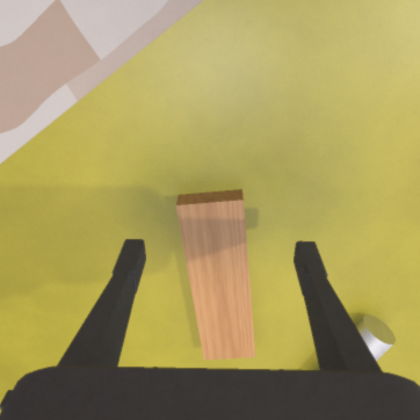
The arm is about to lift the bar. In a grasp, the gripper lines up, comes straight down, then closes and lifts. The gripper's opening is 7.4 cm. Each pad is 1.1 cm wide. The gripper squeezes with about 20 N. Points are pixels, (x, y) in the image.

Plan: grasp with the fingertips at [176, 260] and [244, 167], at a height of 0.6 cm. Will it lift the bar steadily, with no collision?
No.
